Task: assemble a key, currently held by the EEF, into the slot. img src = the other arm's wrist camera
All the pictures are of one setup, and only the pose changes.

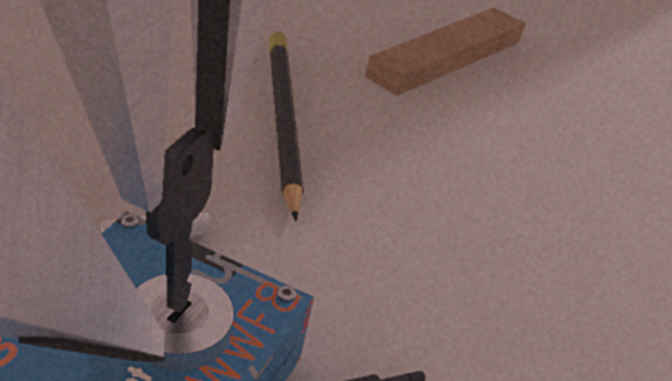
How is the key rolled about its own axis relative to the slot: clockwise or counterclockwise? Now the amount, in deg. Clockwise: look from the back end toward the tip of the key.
0°
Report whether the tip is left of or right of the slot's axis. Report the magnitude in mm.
0.0 mm
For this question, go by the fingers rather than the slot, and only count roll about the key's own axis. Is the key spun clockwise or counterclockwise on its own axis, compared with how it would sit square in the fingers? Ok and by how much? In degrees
0°
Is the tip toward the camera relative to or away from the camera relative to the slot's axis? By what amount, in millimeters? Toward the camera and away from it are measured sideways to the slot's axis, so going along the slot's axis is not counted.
0.0 mm
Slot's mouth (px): (179, 311)
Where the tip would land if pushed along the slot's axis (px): (179, 311)

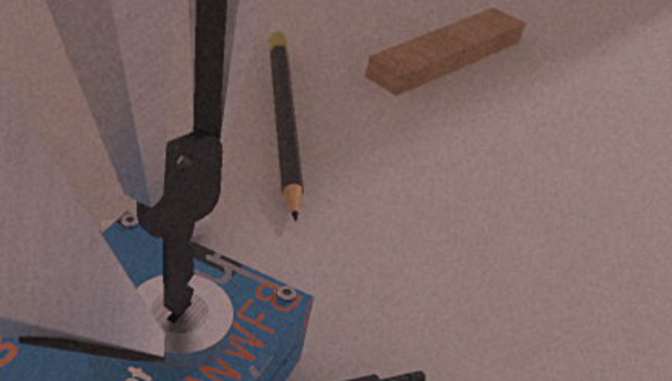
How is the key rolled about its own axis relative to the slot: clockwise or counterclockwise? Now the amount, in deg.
Clockwise, 19°
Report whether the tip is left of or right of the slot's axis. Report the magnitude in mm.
0.0 mm
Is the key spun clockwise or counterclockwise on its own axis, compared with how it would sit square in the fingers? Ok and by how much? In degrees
Clockwise, 19°
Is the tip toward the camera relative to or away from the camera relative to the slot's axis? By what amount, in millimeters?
0.0 mm
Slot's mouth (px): (179, 311)
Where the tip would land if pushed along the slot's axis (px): (179, 311)

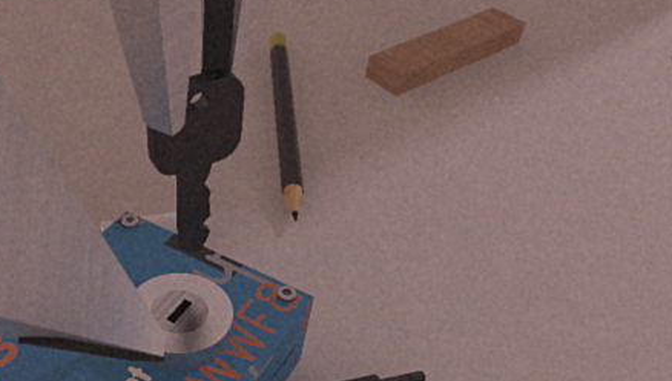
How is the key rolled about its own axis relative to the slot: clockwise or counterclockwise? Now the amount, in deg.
Clockwise, 31°
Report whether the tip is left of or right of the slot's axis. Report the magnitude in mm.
Right, 3.1 mm
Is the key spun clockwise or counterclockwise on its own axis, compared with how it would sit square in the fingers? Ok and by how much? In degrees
Clockwise, 31°
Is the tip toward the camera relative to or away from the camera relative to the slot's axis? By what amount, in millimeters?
Away, 9.9 mm
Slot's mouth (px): (179, 311)
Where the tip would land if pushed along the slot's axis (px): (193, 281)

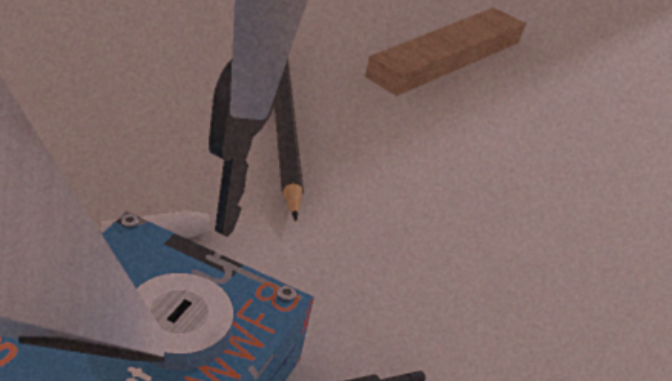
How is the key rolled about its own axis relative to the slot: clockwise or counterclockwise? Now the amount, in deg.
Clockwise, 1°
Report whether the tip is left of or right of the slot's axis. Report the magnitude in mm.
Right, 10.0 mm
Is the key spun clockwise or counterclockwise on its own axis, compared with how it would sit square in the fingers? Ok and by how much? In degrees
Clockwise, 31°
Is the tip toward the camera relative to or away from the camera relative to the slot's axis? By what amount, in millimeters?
Away, 6.8 mm
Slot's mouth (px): (179, 311)
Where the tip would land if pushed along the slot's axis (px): (222, 292)

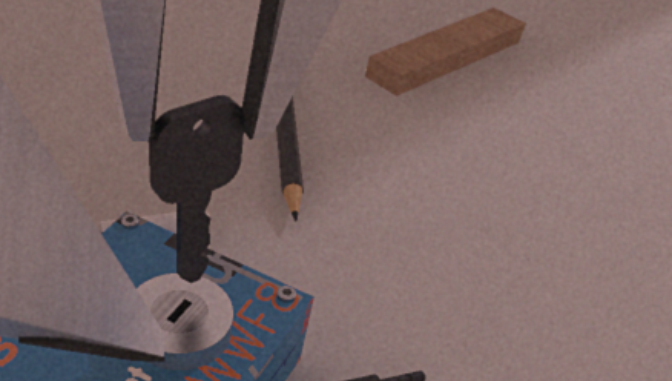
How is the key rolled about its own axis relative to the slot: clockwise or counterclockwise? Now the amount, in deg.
Clockwise, 27°
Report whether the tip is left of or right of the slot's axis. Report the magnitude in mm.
Right, 3.1 mm
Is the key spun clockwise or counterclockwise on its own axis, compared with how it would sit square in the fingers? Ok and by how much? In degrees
Counterclockwise, 14°
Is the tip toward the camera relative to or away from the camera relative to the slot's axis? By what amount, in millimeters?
Away, 3.3 mm
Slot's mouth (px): (179, 311)
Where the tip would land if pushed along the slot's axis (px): (192, 301)

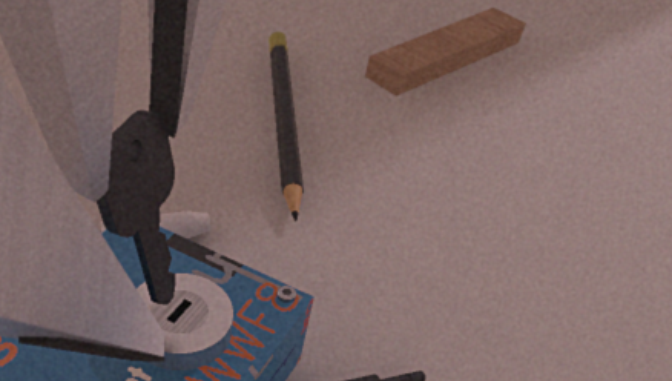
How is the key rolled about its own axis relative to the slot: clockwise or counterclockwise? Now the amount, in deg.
0°
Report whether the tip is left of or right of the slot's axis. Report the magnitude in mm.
Left, 2.8 mm
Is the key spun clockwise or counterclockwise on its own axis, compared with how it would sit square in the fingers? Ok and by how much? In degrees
0°
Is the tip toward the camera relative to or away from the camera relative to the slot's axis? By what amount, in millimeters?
Toward, 3.8 mm
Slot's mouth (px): (179, 311)
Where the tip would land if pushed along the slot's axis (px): (167, 323)

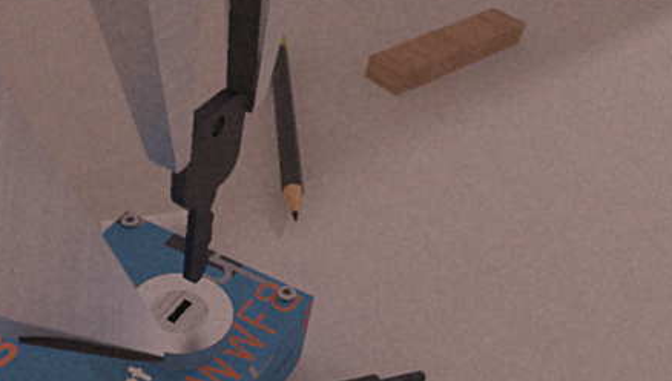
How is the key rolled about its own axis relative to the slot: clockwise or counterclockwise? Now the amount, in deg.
Clockwise, 2°
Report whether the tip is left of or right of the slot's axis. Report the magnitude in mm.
Right, 3.5 mm
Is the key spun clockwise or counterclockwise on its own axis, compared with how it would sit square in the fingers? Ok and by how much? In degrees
0°
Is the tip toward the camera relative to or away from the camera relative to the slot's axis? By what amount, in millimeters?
Away, 0.5 mm
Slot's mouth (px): (179, 311)
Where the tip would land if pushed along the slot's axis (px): (194, 310)

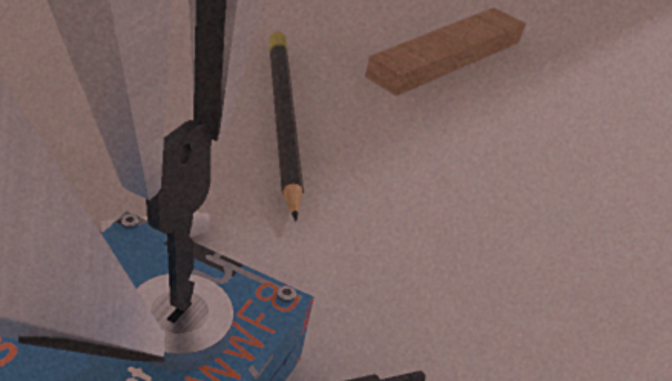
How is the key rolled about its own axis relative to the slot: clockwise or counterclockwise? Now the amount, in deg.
0°
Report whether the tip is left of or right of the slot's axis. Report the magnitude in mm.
Right, 0.9 mm
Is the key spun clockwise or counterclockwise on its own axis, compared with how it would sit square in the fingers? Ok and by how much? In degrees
0°
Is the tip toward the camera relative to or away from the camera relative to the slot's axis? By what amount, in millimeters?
Away, 1.2 mm
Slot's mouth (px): (179, 311)
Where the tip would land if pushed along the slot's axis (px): (183, 307)
